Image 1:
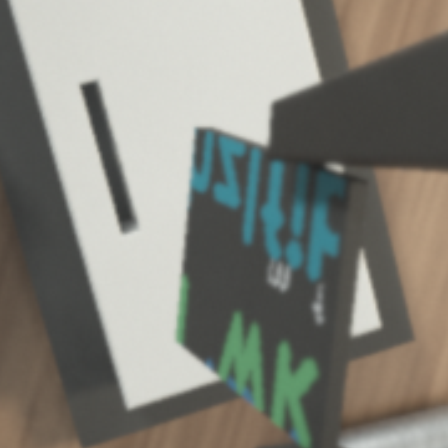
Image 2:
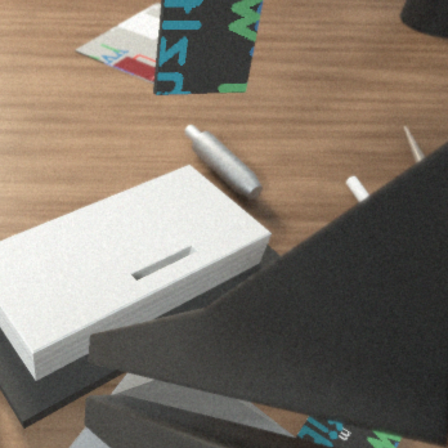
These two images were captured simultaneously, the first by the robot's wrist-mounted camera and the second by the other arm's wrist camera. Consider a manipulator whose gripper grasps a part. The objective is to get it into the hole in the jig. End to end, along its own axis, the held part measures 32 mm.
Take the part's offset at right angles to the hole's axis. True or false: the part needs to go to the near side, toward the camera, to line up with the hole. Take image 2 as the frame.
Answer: True
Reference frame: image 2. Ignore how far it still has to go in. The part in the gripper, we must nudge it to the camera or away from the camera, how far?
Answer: To the camera, 6.3 mm.
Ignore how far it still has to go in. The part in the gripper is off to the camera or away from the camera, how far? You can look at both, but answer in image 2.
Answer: Away from the camera, 6.3 mm.
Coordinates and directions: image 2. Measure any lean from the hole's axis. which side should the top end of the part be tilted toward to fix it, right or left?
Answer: right
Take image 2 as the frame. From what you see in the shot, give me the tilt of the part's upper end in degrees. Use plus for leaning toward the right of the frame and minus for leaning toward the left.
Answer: -4°
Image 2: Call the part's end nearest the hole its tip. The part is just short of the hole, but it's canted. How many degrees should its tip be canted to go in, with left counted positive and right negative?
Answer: +4°
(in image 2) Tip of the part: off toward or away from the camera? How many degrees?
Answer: Toward, 15°
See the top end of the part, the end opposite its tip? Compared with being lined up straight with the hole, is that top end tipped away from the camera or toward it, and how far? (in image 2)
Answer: Away from the camera, 15 degrees.
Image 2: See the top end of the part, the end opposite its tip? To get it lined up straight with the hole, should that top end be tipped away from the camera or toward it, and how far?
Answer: Toward the camera, 15 degrees.
